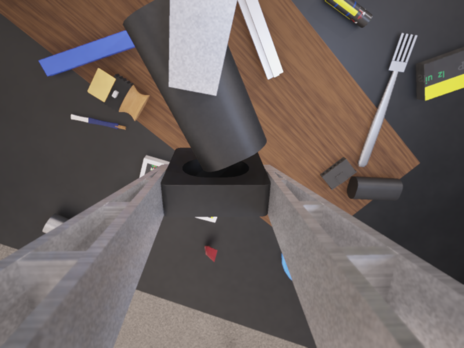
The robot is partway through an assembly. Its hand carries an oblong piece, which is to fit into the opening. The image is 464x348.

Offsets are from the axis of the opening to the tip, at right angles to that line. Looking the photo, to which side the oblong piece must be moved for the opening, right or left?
Left
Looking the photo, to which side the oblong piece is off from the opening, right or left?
Right
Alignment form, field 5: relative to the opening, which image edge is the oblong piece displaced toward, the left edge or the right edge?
Right edge
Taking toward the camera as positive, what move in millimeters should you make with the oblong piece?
-4.7 mm
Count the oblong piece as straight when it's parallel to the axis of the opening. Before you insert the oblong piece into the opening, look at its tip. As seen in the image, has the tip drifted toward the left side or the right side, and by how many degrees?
The right side, 26 degrees
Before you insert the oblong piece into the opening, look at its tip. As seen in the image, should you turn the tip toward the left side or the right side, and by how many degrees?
The left side, 26 degrees
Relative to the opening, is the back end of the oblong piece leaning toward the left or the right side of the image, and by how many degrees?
Toward the left side, 26 degrees
